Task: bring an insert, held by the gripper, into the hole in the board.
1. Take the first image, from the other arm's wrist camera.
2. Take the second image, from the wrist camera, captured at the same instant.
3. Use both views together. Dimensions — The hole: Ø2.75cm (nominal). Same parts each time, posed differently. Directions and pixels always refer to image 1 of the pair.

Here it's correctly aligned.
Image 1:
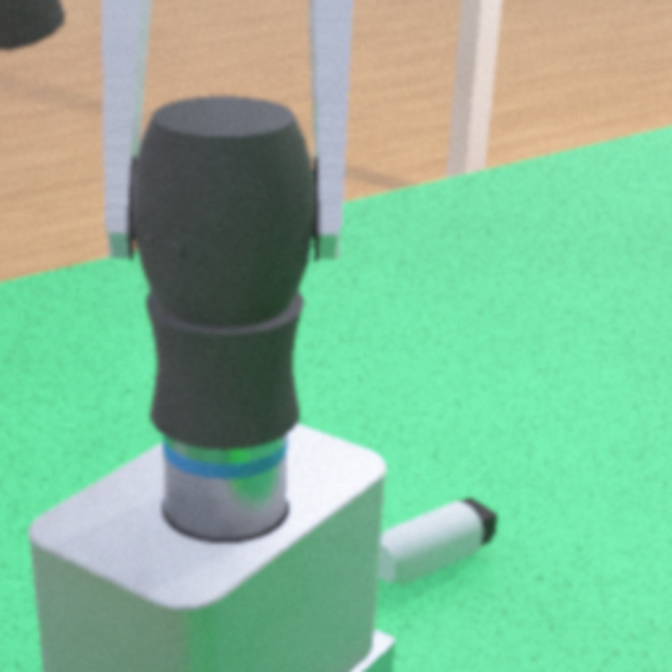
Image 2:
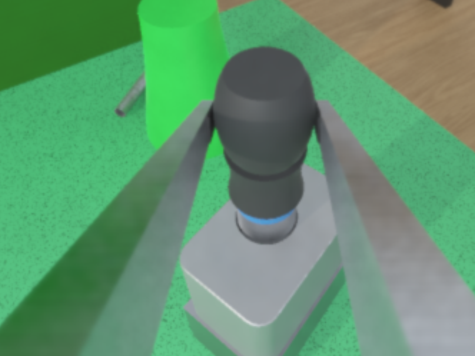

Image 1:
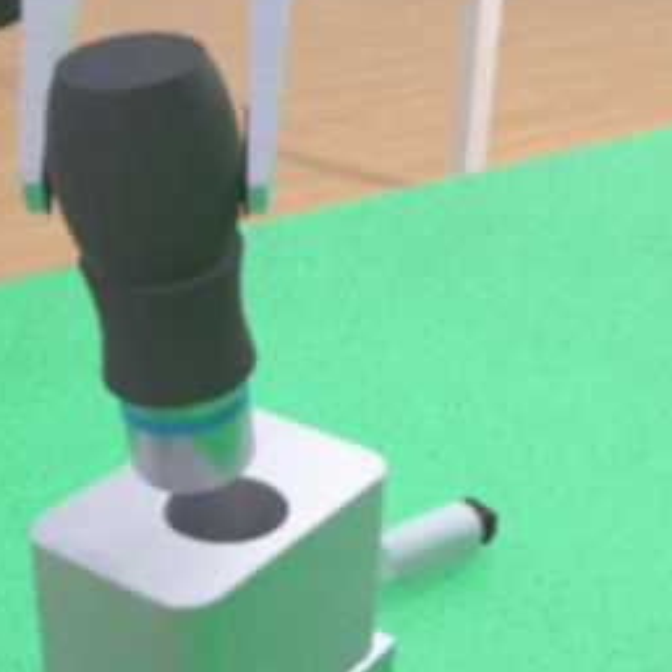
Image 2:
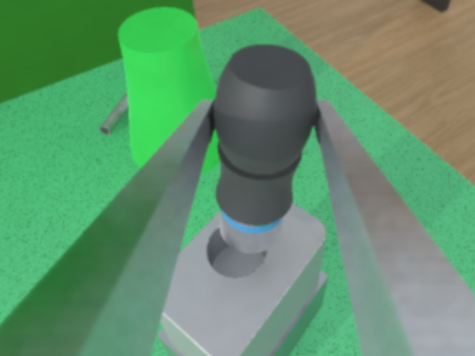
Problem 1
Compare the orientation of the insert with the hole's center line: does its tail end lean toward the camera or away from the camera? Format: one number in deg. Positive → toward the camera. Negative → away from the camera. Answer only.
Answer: 7
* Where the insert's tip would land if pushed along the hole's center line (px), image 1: (195, 511)
